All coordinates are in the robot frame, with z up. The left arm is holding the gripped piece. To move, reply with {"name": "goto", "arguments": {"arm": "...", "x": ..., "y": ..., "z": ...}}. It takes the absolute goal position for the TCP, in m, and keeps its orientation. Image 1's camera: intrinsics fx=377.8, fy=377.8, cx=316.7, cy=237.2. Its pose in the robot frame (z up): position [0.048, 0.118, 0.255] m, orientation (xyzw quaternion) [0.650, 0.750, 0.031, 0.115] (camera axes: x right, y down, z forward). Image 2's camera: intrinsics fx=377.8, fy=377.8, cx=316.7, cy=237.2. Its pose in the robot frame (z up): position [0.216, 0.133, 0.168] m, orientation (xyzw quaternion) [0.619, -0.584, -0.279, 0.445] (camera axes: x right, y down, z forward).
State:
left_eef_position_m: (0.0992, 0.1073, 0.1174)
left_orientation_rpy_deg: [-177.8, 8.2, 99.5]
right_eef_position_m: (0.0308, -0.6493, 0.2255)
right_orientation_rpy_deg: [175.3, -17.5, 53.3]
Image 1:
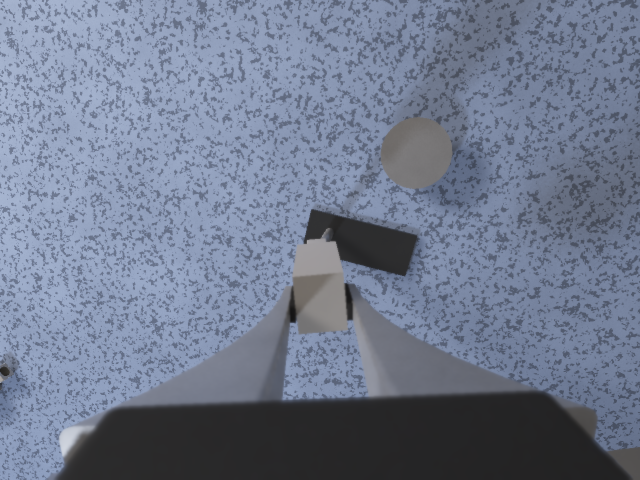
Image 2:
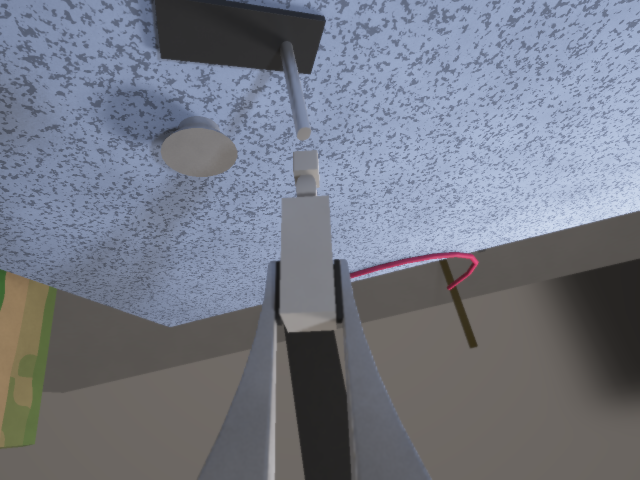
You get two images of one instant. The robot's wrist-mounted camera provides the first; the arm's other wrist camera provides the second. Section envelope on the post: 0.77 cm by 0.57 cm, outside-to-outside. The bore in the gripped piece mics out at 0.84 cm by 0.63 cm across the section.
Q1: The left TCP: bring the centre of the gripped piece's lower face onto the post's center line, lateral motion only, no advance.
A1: {"name": "goto", "arguments": {"arm": "left", "x": 0.1030, "y": 0.1071, "z": 0.1174}}

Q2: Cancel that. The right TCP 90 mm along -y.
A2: {"name": "goto", "arguments": {"arm": "right", "x": 0.0308, "y": -0.7393, "z": 0.2255}}

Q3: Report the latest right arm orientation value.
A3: [175.3, -17.5, 53.3]
